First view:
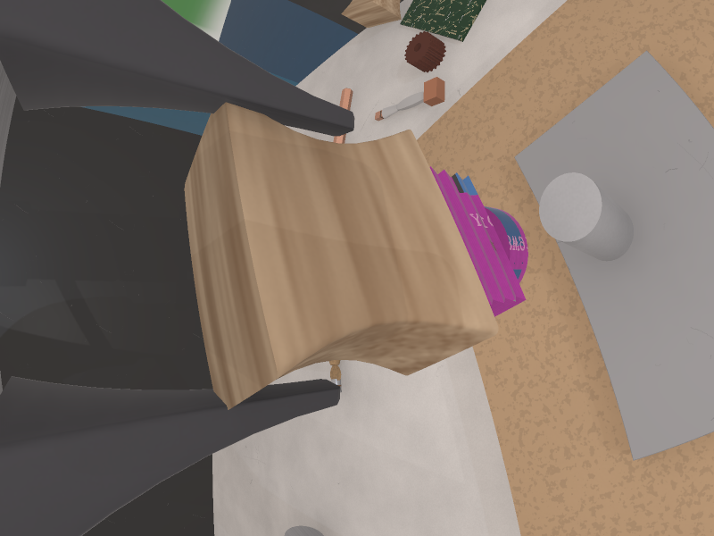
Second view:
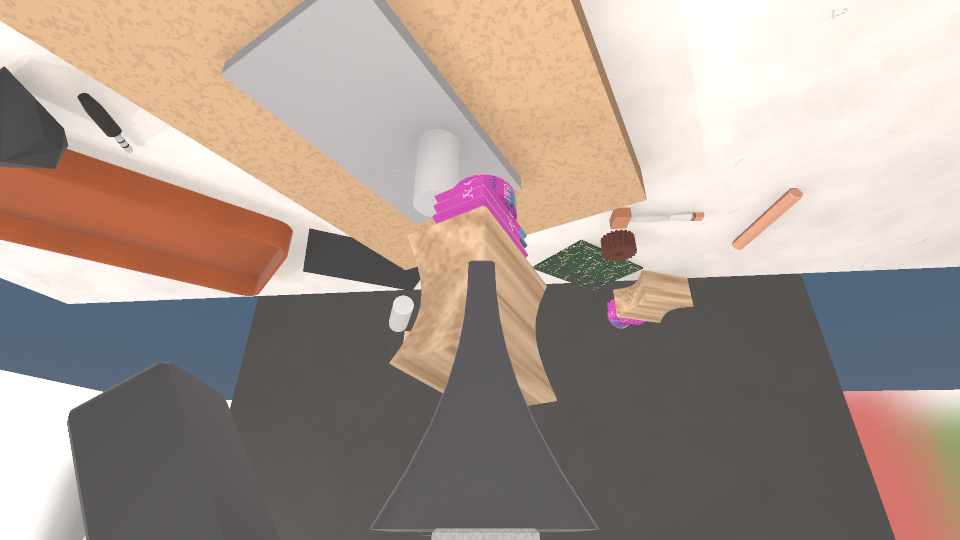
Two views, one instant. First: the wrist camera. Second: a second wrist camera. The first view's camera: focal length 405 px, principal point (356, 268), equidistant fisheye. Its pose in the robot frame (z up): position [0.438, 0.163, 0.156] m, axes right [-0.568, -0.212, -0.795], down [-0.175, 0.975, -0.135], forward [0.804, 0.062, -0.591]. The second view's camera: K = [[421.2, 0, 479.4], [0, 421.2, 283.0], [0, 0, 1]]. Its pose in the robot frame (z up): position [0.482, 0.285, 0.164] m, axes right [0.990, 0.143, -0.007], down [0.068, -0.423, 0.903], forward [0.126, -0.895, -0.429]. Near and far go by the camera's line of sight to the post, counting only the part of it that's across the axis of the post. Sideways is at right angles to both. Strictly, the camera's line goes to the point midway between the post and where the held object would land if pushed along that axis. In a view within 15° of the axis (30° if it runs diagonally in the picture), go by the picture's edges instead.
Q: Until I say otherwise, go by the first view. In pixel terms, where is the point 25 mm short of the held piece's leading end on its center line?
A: (424, 252)
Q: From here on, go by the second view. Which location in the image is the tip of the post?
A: (435, 204)
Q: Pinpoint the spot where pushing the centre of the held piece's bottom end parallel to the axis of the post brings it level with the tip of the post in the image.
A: (483, 183)
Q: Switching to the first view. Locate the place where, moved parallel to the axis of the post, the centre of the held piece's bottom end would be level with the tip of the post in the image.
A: (503, 258)
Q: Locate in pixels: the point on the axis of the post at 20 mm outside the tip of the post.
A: (533, 183)
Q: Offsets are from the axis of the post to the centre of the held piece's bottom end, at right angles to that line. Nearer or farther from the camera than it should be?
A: farther
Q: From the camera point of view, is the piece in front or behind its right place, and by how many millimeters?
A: Behind, 13 mm
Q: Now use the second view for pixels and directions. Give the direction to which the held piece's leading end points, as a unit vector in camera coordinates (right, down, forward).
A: [0.01, -0.83, 0.56]
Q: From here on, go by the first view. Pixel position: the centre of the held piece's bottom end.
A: (489, 253)
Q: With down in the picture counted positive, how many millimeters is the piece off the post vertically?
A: 20 mm
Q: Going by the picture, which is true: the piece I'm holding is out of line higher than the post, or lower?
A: lower
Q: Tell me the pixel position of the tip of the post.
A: (569, 206)
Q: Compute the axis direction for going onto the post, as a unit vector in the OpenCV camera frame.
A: [0.80, 0.13, 0.59]
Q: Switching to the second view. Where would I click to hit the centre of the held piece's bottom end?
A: (483, 199)
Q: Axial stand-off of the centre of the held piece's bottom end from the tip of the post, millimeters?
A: 7 mm
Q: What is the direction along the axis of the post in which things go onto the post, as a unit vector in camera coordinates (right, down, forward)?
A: [0.01, -0.90, 0.43]
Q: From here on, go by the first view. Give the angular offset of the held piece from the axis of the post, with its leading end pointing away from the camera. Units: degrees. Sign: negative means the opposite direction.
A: +3
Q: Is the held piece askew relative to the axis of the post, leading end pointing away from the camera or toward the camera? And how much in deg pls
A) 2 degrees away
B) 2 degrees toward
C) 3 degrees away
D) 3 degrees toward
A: C
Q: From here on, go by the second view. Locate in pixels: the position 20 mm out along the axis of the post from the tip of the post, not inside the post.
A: (432, 247)
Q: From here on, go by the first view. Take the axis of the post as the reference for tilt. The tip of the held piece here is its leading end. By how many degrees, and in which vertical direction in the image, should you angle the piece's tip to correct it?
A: 8° down
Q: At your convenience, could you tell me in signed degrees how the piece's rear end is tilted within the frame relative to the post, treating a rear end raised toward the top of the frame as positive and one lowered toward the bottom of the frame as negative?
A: -8°
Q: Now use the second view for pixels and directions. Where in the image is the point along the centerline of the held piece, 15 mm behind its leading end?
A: (483, 229)
